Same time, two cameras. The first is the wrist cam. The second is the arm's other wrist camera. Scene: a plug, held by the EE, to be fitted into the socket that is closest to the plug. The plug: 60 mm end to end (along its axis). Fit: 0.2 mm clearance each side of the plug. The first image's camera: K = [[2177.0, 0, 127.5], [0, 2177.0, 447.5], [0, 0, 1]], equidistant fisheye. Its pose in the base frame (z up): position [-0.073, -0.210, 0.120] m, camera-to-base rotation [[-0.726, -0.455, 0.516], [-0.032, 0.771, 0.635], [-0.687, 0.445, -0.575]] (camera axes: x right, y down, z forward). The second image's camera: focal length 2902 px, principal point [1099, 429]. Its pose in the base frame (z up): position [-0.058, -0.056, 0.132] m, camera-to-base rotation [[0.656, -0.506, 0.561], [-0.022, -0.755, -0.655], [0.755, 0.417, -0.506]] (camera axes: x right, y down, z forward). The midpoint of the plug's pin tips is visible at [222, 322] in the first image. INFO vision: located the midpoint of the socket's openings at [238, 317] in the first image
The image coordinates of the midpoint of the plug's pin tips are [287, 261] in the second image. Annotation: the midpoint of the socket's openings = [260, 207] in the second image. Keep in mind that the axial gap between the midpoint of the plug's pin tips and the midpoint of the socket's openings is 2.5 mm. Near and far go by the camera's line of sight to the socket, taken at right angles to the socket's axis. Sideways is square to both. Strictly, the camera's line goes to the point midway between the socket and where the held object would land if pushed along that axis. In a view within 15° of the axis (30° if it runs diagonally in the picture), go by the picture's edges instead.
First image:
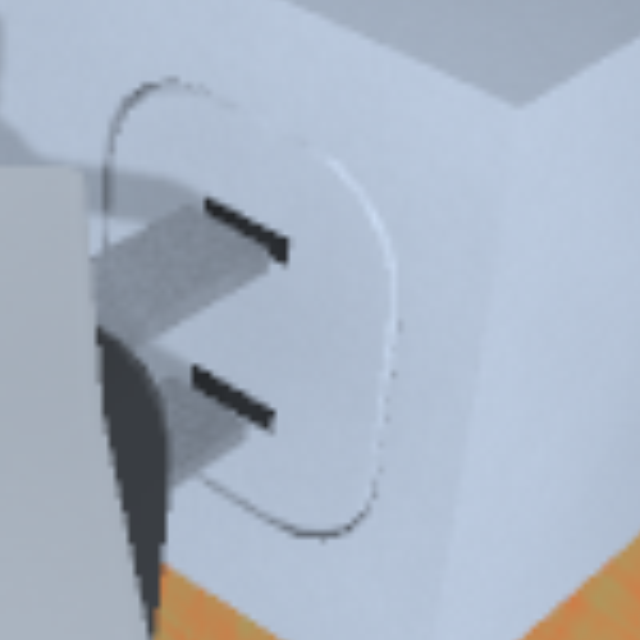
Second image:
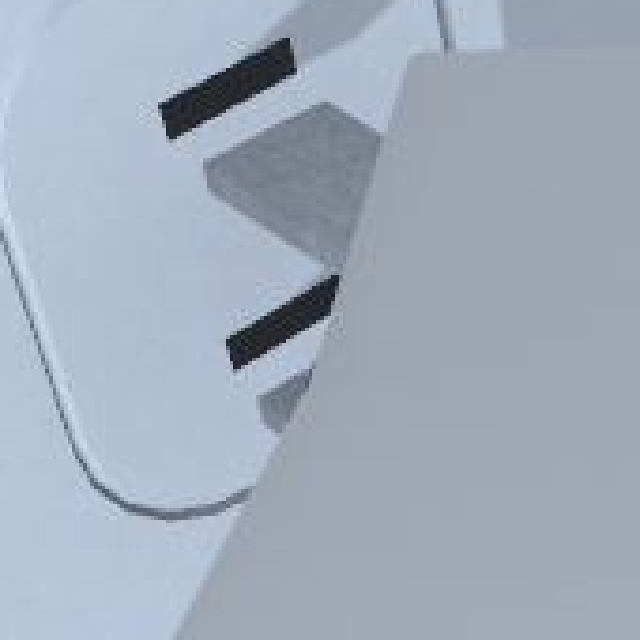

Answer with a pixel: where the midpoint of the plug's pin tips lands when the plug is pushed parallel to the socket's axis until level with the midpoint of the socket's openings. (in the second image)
[252, 239]
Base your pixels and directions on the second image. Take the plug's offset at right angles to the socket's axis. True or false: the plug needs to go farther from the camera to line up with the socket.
False
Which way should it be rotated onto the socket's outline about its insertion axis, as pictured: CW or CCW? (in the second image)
CCW
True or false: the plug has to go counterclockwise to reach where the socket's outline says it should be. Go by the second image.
True.
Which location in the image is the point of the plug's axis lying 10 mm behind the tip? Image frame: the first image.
[106, 392]
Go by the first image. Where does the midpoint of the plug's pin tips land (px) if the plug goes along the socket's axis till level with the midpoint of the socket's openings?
[250, 305]
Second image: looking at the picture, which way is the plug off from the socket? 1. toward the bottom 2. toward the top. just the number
1
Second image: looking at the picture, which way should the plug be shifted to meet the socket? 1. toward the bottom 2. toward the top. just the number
2
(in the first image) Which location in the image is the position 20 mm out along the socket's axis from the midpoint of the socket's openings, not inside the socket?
[3, 464]
